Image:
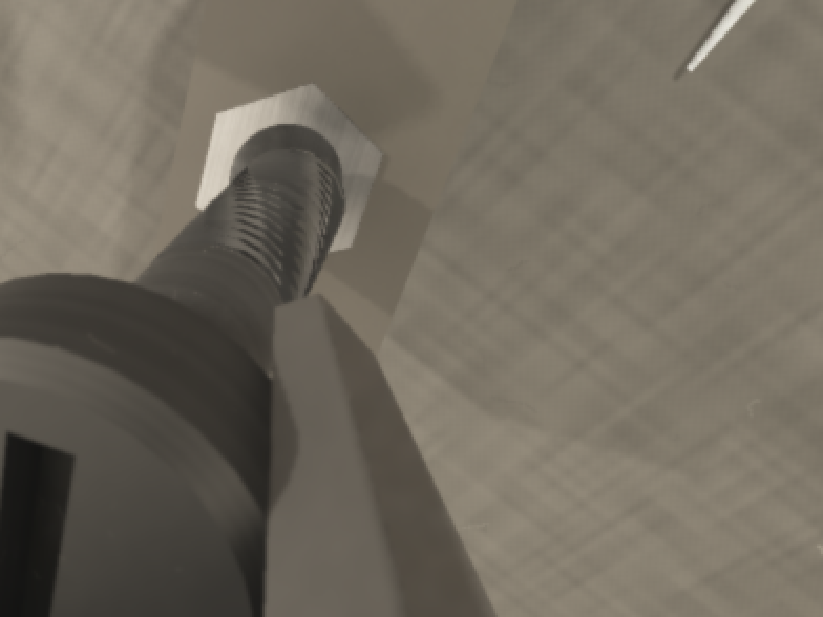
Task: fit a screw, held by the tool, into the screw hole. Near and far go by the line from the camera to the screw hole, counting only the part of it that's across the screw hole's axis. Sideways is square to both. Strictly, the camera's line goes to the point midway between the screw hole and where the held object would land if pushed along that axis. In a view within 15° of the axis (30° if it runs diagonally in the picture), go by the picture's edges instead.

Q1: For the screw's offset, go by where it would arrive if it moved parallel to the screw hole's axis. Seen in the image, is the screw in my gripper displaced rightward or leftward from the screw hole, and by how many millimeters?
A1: Rightward, 3 mm

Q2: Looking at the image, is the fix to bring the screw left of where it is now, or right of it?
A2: The fix is to bring it left.

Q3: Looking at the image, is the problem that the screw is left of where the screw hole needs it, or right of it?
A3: It's right of it.

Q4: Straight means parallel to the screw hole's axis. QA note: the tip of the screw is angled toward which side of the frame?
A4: Right
